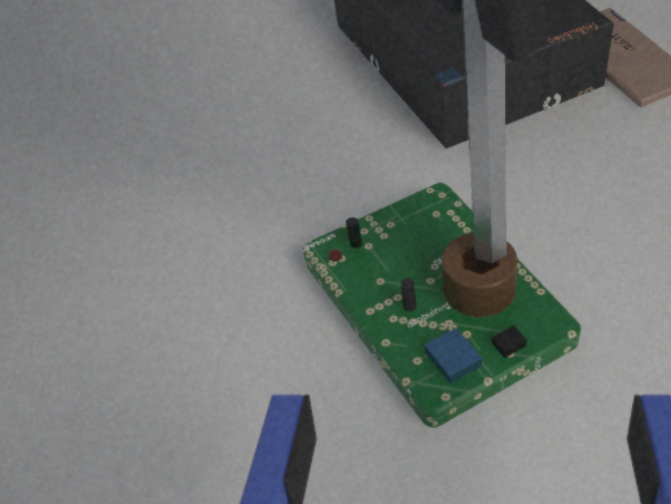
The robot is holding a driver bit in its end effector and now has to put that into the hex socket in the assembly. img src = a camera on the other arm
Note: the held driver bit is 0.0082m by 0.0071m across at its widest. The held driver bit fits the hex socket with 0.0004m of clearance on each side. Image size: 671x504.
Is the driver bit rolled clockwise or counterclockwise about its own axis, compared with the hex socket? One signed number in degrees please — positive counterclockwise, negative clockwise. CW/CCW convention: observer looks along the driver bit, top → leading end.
2
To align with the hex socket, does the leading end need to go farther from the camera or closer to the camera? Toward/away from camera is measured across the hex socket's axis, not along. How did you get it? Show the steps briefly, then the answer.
Leading end at (490, 252), hex socket at (479, 258)
Gap along the axis ≈ 0.3 mm
Pushed straight in, it lands at (490, 253)
Its miss has a component of 5.0 px farther from the camera
Scale that way ≈ 3.16 px/mm
Offset = 5.0 / 3.16 = 1.6 mm
Final answer: Closer
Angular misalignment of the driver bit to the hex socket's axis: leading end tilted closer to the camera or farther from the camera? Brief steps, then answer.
Leading end at (490, 252)
30 mm back along its center line: (487, 144)
If it were straight, that would be at (492, 149)
The difference has a component of 4.9 px farther from the camera
At about 3.26 px/mm, that's 4.9 / 3.26 = 1.5 mm
Its top leans asin(1.5 / 30) = 3° that way, so its leading end points closer to the camera
Final answer: Closer
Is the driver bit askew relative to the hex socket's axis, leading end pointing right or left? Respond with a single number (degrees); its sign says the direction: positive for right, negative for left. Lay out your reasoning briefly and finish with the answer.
Leading end at (490, 252)
30 mm back along its center line: (487, 144)
If it were straight, that would be at (492, 149)
The difference has a component of 5.8 px left
At about 4.91 px/mm, that's 5.8 / 4.91 = 1.2 mm
Its top leans asin(1.2 / 30) = 2° that way, so its leading end points right
Final answer: 2
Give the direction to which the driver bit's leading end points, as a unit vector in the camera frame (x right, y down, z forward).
[0.04, 0.60, 0.80]
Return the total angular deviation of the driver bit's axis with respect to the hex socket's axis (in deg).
4°
